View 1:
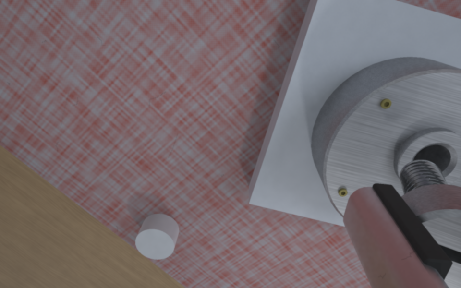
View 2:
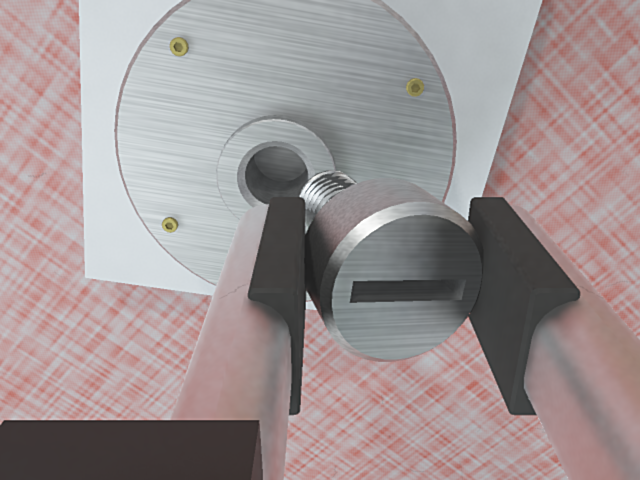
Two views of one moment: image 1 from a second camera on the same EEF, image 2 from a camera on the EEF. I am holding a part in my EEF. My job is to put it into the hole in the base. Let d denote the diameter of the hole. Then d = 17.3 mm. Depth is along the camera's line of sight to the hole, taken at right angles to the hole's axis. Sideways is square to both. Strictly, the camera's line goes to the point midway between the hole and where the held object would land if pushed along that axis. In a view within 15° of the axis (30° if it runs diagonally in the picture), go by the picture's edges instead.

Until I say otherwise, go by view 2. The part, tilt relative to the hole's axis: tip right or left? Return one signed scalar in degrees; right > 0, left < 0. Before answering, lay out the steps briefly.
Tip at [328, 200]
30 mm back along its center line: [371, 248]
If it were straight, that would be at [329, 256]
The difference has a component of 40.8 px right
At about 5.08 px/mm, that's 40.8 / 5.08 = 8.0 mm
Its back end leans asin(8.0 / 30) = 15° that way, so its tip points left
Final answer: -15
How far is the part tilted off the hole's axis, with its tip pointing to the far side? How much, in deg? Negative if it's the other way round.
+4
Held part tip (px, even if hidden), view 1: [419, 175]
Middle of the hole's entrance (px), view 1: [433, 163]
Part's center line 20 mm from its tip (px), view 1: [429, 201]
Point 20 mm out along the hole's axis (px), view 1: [459, 185]
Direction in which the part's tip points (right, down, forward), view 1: [0.32, -0.41, 0.85]
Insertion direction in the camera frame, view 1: [0.05, -0.42, 0.91]
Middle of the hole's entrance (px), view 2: [276, 179]
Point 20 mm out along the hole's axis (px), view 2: [269, 207]
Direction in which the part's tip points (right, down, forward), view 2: [-0.27, -0.38, 0.88]
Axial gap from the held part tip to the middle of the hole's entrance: 14.5 mm
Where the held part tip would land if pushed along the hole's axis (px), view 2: [328, 180]
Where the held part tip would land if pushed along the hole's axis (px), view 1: [404, 159]
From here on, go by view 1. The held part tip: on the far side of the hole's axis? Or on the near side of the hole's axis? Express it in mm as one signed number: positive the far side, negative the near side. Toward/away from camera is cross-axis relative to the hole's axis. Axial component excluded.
-11.6
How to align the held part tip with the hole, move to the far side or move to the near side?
Far side
